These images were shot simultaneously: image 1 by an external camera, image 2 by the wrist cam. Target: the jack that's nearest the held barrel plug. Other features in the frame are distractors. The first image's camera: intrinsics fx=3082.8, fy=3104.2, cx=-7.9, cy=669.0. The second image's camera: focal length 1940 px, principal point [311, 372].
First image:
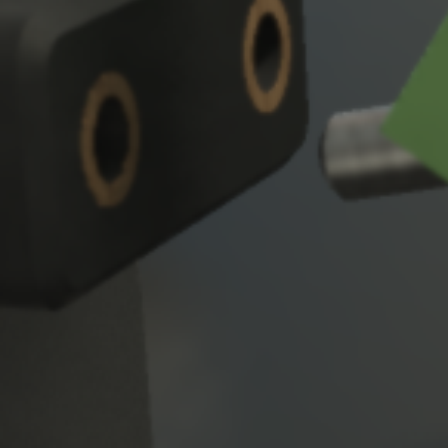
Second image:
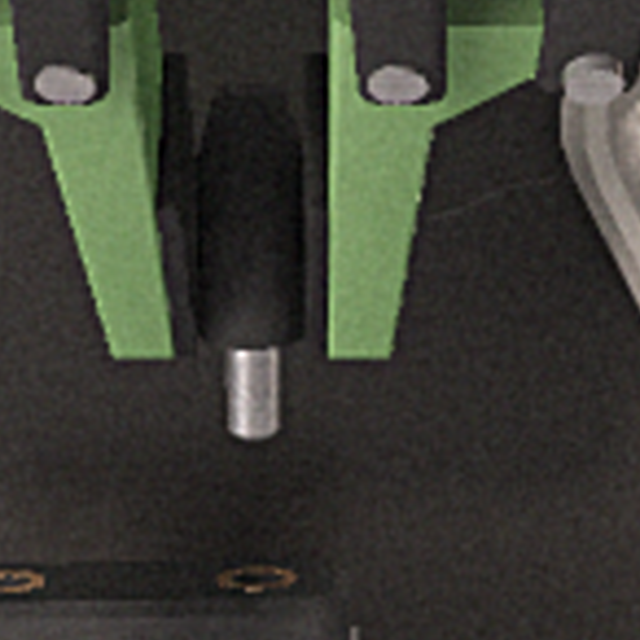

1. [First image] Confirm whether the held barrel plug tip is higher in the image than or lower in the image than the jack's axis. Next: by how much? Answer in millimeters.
lower, 1.0 mm
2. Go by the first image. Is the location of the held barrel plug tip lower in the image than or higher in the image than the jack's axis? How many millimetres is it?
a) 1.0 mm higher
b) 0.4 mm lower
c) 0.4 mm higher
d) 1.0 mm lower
d
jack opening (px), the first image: [110, 139]
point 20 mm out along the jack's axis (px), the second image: [253, 392]
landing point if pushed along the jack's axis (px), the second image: [256, 575]
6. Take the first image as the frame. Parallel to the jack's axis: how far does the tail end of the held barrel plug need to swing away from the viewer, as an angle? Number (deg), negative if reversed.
3
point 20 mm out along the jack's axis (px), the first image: [399, 144]
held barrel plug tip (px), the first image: [331, 159]
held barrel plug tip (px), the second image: [253, 434]
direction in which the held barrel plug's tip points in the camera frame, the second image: [0.00, 0.95, 0.31]
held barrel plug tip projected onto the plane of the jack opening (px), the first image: [112, 155]
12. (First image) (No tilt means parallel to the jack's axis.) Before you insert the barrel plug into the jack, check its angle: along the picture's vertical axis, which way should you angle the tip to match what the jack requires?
Up
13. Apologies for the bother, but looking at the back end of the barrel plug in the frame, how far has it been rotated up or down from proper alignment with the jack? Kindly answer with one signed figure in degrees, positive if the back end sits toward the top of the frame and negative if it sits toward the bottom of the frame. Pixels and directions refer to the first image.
+9°
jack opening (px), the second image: [257, 578]
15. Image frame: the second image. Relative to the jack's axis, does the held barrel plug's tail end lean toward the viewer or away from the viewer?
toward
